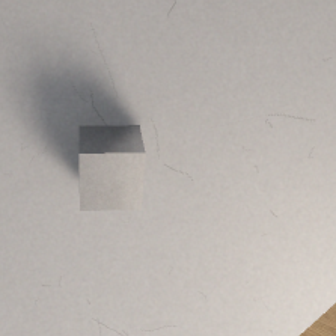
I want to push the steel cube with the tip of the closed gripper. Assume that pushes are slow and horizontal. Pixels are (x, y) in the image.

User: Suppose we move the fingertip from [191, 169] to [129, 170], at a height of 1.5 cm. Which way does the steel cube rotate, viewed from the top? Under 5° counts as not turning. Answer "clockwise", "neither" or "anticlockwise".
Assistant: neither
